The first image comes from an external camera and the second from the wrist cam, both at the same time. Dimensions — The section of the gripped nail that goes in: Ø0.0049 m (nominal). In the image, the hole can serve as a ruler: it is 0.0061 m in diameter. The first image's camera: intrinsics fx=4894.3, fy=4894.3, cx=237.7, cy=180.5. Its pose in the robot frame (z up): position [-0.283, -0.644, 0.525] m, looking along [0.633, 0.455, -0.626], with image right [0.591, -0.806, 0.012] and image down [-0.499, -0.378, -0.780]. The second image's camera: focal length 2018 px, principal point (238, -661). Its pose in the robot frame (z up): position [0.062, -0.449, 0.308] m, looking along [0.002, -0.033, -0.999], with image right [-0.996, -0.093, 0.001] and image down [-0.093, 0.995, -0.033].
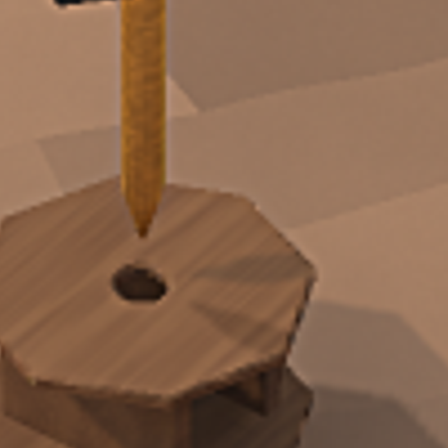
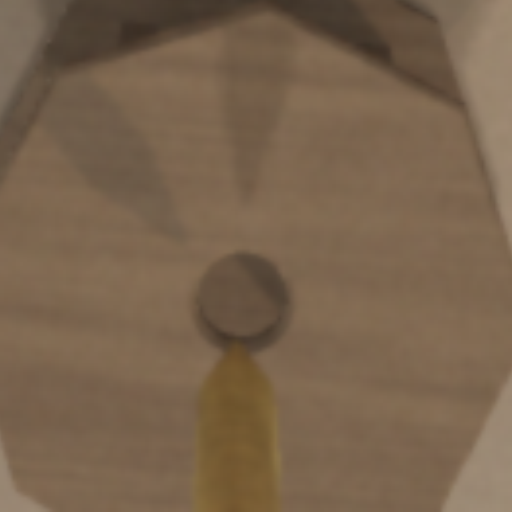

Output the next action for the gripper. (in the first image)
It's lined up and straight, so push it straight in.
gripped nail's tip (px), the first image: (142, 237)
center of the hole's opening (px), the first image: (142, 282)
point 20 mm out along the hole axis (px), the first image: (142, 144)
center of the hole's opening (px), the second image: (242, 301)
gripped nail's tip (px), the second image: (236, 347)
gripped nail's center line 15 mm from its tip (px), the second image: (236, 468)
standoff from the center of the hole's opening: 6.3 mm
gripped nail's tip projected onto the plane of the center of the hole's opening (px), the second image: (236, 304)
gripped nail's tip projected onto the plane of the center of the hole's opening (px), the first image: (142, 280)
